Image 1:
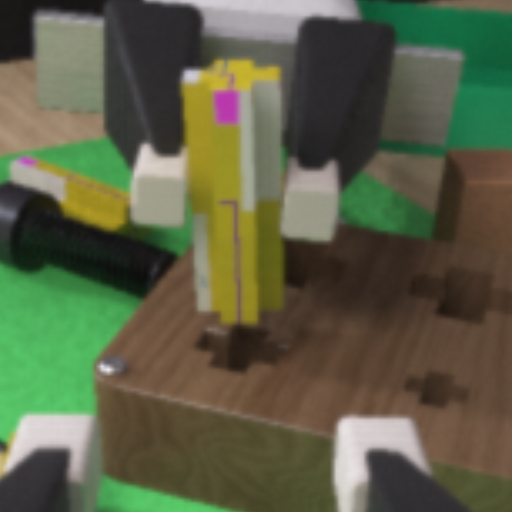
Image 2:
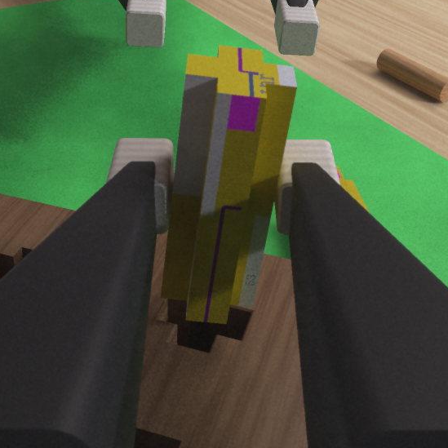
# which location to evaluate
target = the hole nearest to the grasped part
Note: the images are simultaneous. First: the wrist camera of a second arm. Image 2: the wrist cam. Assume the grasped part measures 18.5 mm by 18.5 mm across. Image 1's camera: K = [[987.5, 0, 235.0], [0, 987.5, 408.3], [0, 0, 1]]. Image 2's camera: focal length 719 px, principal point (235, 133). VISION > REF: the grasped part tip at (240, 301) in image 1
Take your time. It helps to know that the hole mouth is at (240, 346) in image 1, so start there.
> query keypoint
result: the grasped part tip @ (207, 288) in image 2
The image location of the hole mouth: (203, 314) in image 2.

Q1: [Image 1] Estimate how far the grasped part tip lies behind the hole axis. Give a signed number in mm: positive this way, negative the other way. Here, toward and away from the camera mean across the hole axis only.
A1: 3
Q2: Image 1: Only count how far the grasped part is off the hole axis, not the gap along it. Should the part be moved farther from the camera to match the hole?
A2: No
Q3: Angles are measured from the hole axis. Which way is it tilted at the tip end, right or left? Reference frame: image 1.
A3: right
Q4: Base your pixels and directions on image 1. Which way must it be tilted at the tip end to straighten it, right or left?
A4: left
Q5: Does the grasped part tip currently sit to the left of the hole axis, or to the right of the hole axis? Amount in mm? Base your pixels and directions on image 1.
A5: Left, 1 mm
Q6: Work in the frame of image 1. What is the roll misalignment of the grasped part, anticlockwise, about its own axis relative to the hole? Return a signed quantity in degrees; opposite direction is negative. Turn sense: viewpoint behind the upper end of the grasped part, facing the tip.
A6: 16
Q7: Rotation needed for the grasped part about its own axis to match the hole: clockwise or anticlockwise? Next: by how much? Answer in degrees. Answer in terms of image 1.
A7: Clockwise, 16°
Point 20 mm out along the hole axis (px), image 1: (244, 267)
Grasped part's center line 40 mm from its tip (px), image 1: (233, 124)
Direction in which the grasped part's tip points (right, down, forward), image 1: [0.04, 0.81, 0.58]
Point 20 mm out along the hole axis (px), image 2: (206, 240)
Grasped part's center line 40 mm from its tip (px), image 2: (233, 119)
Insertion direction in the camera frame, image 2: [-0.06, 0.86, 0.50]
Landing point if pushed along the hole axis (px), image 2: (205, 324)
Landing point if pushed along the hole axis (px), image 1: (238, 339)
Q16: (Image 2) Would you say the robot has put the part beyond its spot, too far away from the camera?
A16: No
